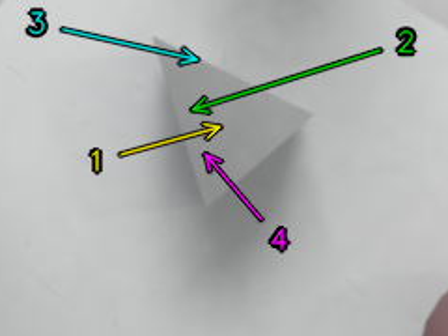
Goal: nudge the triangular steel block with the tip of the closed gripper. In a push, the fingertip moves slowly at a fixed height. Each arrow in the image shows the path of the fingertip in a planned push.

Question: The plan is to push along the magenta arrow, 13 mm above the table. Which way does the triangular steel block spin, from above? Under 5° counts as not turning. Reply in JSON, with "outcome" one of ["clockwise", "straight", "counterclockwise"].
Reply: {"outcome": "clockwise"}
